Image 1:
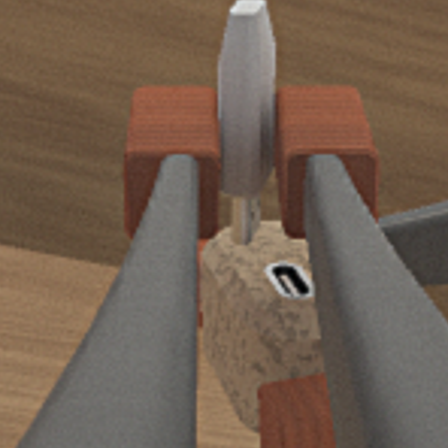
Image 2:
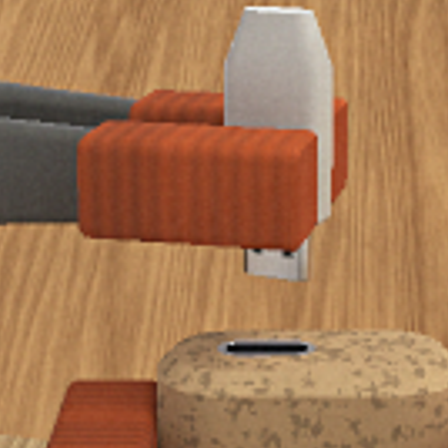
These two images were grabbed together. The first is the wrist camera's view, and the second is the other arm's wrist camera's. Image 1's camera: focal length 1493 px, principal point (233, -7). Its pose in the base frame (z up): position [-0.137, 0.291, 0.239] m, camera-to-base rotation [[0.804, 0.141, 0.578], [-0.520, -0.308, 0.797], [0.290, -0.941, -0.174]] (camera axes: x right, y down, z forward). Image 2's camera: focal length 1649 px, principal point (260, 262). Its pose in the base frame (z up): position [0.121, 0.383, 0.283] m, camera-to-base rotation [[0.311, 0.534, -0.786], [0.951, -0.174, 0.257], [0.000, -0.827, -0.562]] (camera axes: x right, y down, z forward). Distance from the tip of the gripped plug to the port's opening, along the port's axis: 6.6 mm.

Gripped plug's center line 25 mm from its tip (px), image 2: (278, 55)

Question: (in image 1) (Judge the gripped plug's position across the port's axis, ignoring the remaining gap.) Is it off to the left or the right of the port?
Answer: left
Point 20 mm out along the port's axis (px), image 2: (267, 172)
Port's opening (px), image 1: (290, 280)
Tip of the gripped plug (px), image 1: (246, 233)
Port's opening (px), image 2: (267, 348)

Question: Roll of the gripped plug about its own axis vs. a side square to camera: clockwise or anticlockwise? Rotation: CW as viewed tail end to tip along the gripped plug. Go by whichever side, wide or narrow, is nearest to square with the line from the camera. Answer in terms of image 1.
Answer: Clockwise

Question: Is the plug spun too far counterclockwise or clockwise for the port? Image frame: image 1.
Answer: Clockwise

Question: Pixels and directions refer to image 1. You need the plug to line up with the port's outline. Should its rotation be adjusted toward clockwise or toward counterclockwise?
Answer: It should be adjusted toward counterclockwise.
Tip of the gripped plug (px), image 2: (277, 276)
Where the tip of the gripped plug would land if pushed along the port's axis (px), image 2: (277, 331)

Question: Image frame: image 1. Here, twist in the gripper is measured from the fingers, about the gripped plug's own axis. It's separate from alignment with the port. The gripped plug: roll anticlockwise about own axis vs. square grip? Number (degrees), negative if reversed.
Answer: -14
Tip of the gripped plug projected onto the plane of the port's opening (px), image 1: (246, 281)

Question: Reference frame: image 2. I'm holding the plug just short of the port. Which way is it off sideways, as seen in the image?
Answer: Right.
